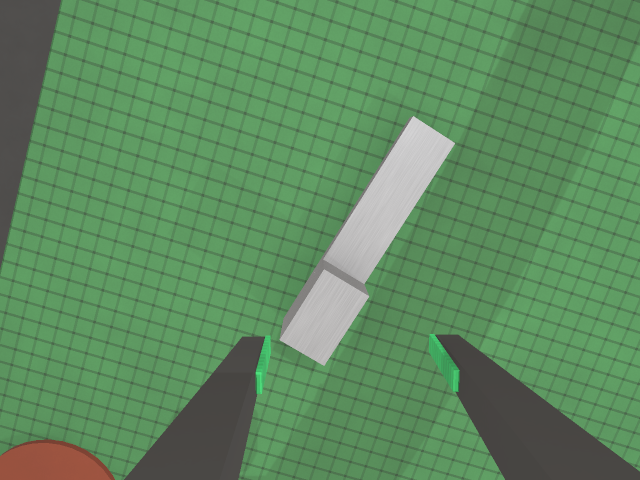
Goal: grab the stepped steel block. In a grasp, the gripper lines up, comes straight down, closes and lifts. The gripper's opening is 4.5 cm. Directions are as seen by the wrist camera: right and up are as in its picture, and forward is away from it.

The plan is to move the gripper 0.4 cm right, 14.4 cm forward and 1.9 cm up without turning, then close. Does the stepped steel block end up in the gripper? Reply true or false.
false

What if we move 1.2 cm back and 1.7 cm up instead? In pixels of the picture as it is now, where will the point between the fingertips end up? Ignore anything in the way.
(352, 287)

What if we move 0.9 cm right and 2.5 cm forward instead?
(371, 327)

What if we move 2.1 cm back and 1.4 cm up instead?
(355, 304)

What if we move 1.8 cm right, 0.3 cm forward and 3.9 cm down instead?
(411, 475)
